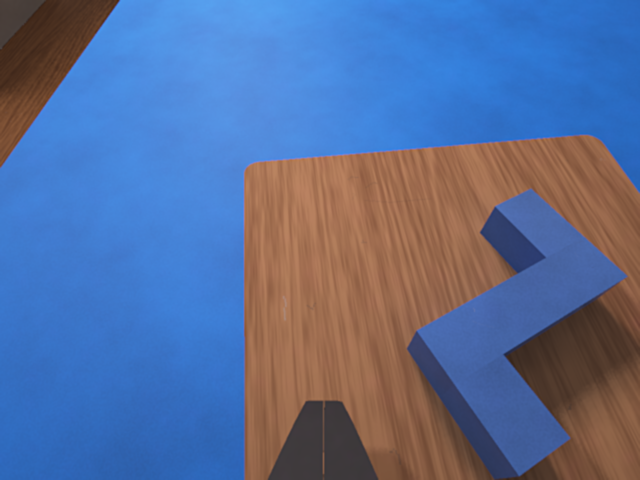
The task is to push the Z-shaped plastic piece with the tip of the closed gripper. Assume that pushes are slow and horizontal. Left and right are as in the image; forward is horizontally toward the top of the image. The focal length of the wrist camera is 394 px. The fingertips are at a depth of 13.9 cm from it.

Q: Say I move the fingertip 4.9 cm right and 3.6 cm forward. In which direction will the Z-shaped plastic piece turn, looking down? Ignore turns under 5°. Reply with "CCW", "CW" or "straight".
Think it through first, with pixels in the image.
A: The push goes from (323, 405) to (446, 310).
In the image, it goes mostly right.
The center of mass is at (515, 313). Projected to the push's height, it's at (520, 307).
The push's line passes above the center of mass.
Pushing right, above the center of mass, turns it clockwise.
Answer: CW
